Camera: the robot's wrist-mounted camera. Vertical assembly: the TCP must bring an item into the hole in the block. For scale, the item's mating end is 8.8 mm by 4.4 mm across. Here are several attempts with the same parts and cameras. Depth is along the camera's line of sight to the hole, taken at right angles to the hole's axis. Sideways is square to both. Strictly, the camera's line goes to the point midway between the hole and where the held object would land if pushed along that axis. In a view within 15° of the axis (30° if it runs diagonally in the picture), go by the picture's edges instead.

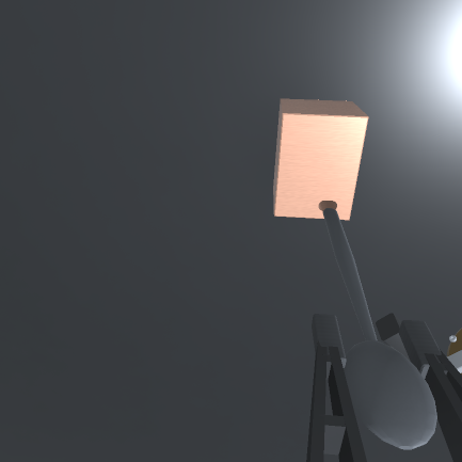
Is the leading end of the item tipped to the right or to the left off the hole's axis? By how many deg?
0.0°
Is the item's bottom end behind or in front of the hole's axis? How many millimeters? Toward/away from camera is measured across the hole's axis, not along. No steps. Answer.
0.0 mm
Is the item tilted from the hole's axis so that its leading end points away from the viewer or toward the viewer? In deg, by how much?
0.0°
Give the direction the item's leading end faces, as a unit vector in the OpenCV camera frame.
[0.08, -0.49, 0.87]

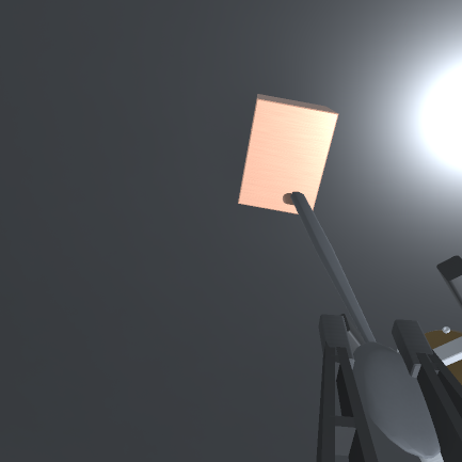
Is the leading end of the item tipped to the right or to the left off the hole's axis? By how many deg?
left, 5.8°
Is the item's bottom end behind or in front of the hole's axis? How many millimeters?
in front, 6.5 mm
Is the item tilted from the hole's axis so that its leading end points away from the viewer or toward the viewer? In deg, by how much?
toward, 13.6°
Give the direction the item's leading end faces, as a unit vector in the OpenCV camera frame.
[-0.10, -0.57, 0.81]

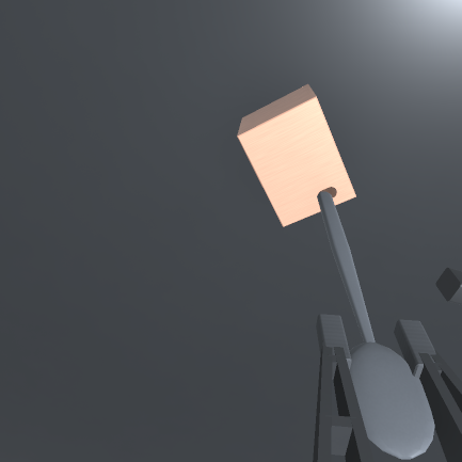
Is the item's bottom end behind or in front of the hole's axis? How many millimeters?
in front, 1.6 mm
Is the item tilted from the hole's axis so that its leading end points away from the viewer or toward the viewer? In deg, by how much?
toward, 6.2°
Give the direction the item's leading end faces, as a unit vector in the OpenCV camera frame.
[0.04, -0.57, 0.82]

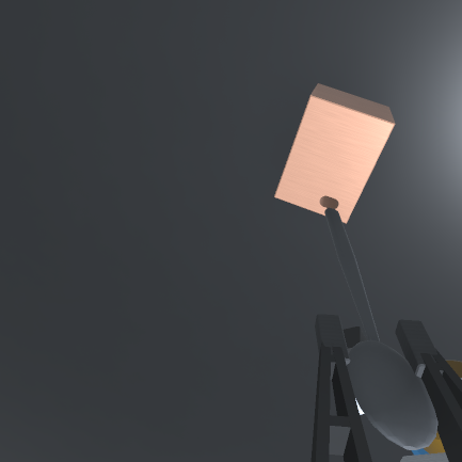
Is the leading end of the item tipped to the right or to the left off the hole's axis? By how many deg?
left, 10.8°
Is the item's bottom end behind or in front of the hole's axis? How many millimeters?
behind, 4.2 mm
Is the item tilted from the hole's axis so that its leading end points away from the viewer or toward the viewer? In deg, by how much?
away, 0.4°
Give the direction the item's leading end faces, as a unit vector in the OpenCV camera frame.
[0.08, -0.49, 0.87]

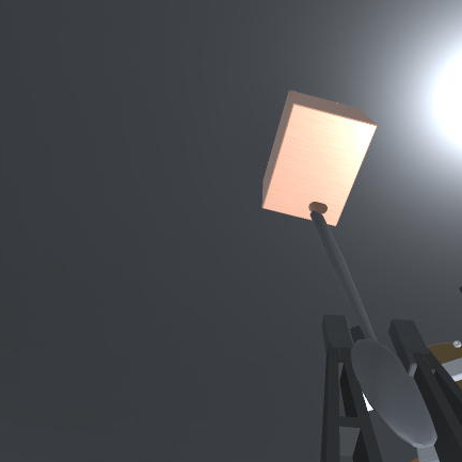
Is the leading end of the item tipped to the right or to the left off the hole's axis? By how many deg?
left, 4.2°
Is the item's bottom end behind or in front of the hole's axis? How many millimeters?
behind, 3.1 mm
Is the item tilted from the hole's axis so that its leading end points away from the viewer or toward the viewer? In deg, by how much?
toward, 0.1°
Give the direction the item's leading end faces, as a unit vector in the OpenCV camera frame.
[0.01, -0.47, 0.88]

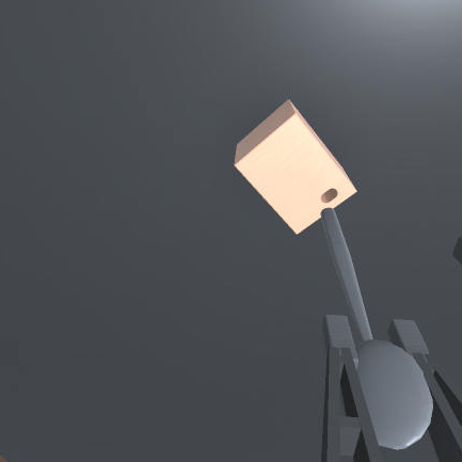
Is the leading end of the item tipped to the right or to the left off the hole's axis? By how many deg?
right, 1.8°
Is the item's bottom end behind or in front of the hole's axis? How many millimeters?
behind, 1.4 mm
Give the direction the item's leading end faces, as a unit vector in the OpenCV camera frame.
[0.08, -0.49, 0.87]

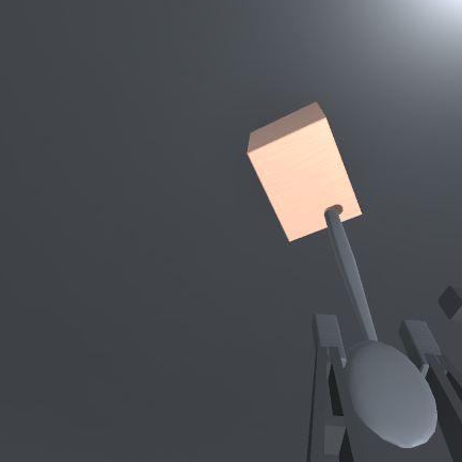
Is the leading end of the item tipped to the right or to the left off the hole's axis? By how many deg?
right, 0.1°
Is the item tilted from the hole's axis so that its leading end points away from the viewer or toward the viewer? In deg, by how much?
away, 0.9°
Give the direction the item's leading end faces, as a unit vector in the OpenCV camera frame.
[0.09, -0.47, 0.88]

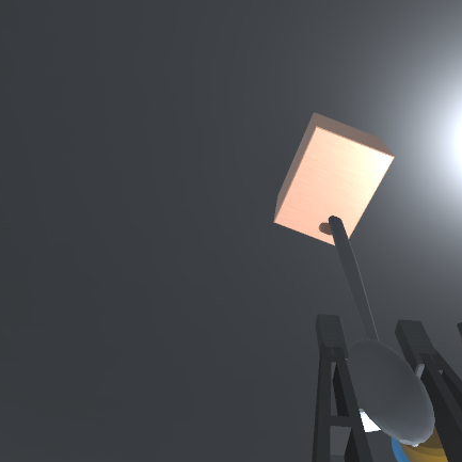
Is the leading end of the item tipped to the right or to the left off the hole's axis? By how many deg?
left, 2.9°
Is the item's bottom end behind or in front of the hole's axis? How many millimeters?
in front, 7.0 mm
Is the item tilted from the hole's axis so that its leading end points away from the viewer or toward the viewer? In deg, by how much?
away, 0.1°
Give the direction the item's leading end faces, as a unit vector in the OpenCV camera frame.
[0.11, -0.44, 0.89]
